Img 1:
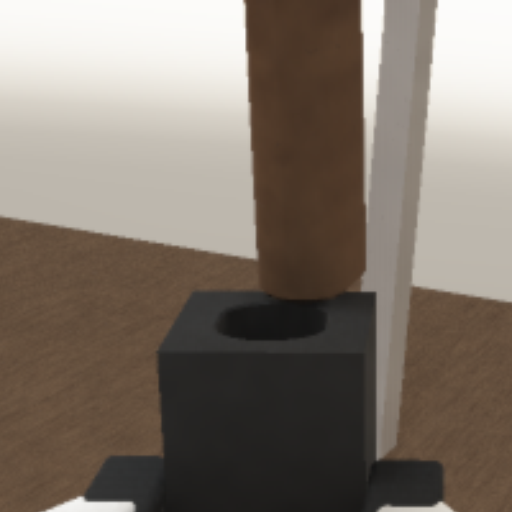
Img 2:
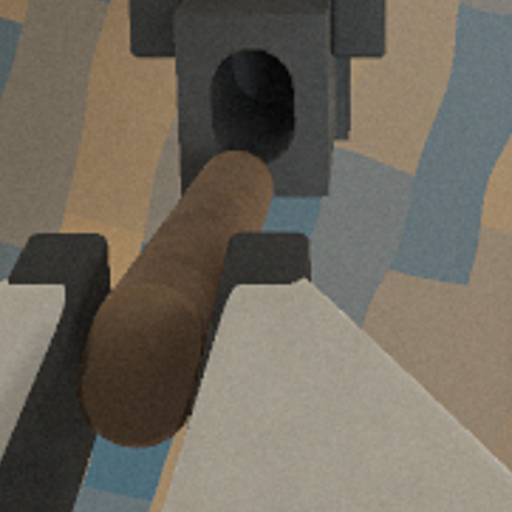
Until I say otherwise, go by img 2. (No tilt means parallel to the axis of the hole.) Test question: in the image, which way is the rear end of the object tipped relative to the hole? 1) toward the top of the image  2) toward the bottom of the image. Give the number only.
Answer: 1
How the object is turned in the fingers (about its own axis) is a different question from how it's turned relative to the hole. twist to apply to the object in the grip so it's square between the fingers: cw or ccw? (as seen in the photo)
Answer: ccw
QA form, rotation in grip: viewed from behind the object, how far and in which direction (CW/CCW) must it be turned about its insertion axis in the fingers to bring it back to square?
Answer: 18° CCW
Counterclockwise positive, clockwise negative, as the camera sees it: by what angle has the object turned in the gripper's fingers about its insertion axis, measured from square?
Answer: -18°
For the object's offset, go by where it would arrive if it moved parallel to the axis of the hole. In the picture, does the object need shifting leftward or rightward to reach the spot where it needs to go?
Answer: It needs shifting rightward.
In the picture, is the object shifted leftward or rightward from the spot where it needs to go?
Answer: It's shifted leftward.
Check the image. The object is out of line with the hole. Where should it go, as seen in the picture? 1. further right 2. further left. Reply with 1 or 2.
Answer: 1
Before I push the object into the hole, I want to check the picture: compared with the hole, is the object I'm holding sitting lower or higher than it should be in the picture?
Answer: lower
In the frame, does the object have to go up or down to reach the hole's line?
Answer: It has to go up in the frame.
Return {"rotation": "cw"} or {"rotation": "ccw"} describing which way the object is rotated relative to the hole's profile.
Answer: {"rotation": "cw"}
